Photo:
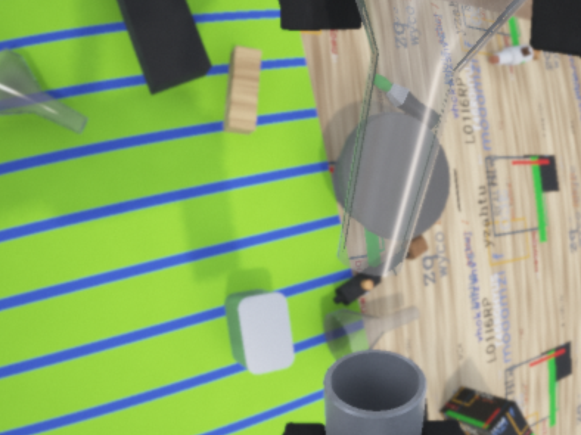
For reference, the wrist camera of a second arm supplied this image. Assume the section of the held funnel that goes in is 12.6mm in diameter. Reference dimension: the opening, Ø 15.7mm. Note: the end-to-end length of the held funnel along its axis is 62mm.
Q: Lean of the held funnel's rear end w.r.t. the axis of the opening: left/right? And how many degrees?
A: 11.2 deg right
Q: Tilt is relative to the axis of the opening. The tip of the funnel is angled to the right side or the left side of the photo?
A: It is angled to the left side.
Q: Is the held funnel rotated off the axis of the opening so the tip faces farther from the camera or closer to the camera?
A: Closer
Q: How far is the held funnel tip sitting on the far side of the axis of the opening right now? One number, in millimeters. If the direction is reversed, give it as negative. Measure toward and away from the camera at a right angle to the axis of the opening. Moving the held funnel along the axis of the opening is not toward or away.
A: 0
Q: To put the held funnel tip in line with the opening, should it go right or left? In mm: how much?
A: 1 mm right
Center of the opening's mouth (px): (375, 380)
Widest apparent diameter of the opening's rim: 89 px
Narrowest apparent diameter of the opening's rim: 58 px
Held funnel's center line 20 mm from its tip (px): (399, 132)
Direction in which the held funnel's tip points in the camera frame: [-0.21, 0.93, 0.31]
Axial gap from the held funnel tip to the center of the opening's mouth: 24 mm
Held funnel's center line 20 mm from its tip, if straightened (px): (372, 131)
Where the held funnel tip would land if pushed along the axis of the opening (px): (367, 378)
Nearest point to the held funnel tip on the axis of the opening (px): (379, 262)
